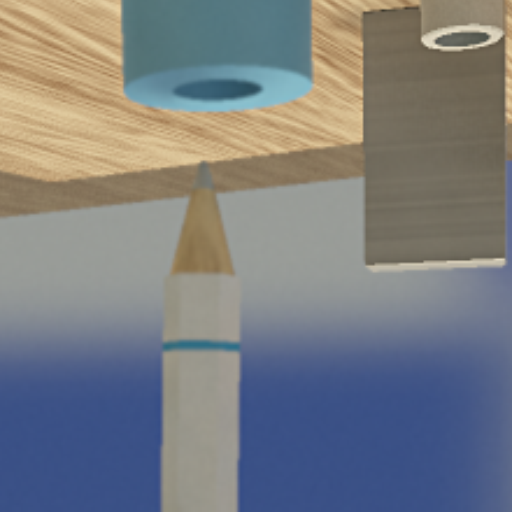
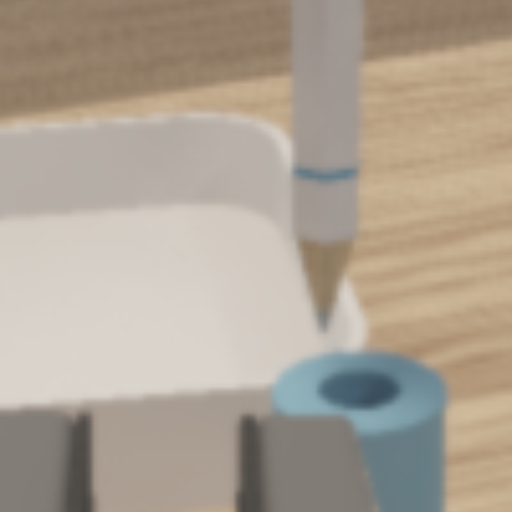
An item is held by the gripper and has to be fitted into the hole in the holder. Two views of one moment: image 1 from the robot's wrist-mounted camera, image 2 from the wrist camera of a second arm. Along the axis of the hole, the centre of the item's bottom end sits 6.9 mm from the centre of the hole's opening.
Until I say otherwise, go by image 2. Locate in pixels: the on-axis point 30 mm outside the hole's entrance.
(358, 156)

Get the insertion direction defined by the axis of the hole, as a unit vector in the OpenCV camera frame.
[0.05, 0.90, 0.43]

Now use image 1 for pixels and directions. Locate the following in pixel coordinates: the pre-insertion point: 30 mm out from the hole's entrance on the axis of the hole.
(223, 363)

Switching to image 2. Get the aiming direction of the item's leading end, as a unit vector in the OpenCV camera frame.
[0.02, 0.91, 0.41]

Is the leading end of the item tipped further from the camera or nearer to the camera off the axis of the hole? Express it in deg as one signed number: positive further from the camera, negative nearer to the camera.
-2

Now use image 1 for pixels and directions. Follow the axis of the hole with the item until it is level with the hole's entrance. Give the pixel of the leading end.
(202, 100)

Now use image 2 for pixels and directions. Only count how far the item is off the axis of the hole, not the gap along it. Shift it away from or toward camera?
Toward

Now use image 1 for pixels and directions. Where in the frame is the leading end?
(203, 161)

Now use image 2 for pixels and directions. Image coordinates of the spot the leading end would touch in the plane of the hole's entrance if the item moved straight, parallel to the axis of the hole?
(324, 381)

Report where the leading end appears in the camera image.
(323, 330)

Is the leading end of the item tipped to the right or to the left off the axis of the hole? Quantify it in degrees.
1° left

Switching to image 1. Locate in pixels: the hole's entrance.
(217, 90)

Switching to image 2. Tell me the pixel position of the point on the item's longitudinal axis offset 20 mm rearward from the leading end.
(325, 173)

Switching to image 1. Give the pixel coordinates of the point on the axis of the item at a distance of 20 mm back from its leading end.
(201, 337)

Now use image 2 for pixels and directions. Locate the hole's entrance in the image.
(359, 389)

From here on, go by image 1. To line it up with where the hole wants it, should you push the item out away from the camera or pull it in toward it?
Pull in

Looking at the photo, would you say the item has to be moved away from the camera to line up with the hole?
No
